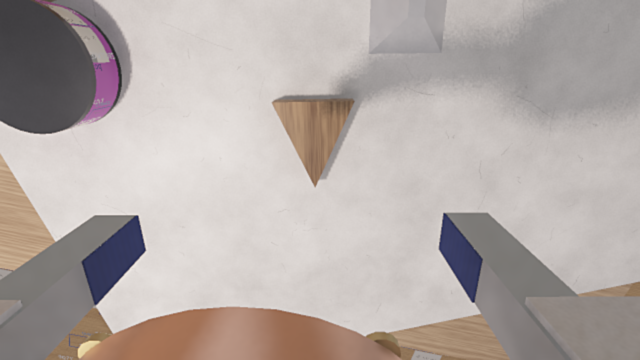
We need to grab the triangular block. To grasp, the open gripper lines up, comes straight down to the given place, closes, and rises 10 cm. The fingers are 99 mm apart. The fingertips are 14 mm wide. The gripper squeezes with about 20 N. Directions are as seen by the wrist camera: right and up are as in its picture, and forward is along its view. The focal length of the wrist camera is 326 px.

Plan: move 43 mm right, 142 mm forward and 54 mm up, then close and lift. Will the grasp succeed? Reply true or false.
false

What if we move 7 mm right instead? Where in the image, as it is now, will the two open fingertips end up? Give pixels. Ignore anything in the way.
[164, 233] and [462, 231]

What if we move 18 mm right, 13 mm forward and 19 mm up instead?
[208, 177] and [475, 175]

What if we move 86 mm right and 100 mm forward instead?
[362, 207] and [517, 206]

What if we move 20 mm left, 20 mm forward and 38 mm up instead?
[119, 128] and [370, 126]

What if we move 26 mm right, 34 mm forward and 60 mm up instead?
[244, 82] and [471, 80]

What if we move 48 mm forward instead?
[196, 216] and [403, 215]

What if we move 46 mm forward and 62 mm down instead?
[194, 347] and [404, 346]

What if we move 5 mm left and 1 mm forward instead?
[127, 234] and [424, 232]
